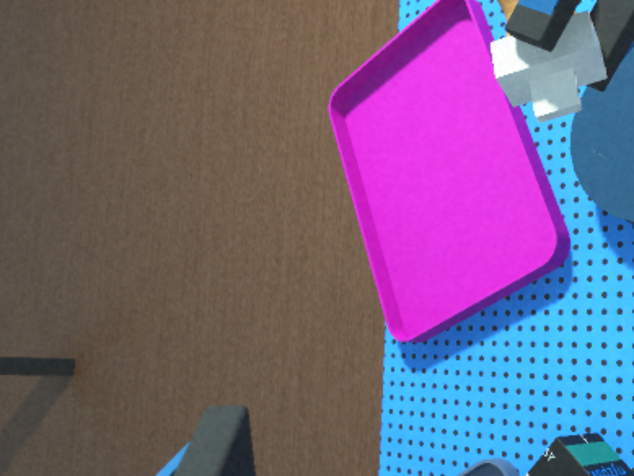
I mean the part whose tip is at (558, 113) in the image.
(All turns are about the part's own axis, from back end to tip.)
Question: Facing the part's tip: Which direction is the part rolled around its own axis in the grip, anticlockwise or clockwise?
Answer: Clockwise
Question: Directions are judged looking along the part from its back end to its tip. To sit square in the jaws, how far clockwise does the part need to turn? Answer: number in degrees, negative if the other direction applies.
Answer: 19
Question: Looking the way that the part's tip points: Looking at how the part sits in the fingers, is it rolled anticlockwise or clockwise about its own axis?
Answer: Anticlockwise
